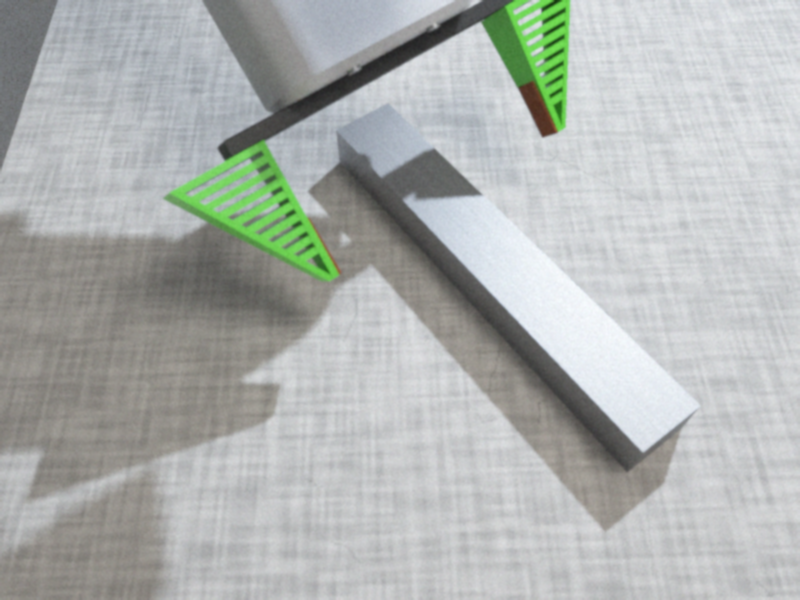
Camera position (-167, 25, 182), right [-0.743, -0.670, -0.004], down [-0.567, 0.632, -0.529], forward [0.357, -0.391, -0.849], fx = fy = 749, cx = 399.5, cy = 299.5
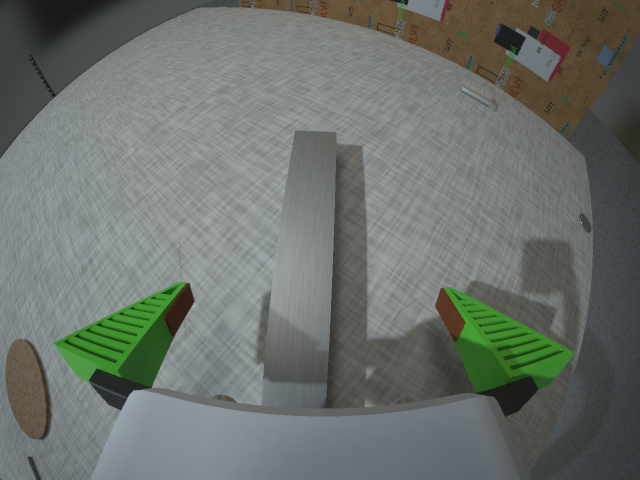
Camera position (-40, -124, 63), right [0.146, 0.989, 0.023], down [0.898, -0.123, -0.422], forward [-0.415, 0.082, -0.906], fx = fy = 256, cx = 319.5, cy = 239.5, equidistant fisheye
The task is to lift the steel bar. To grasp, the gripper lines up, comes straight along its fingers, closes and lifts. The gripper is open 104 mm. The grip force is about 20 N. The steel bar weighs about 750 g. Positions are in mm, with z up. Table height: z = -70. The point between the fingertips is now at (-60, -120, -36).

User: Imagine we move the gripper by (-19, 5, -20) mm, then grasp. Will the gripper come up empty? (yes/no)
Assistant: no

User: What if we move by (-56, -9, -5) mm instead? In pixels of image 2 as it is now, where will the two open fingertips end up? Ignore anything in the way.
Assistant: (188, 193) and (385, 195)

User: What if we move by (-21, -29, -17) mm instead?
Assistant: (160, 265) and (356, 272)

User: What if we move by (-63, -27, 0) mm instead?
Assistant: (159, 184) and (349, 181)

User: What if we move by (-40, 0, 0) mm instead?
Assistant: (197, 211) and (412, 215)

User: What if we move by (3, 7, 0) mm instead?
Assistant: (206, 297) and (451, 299)
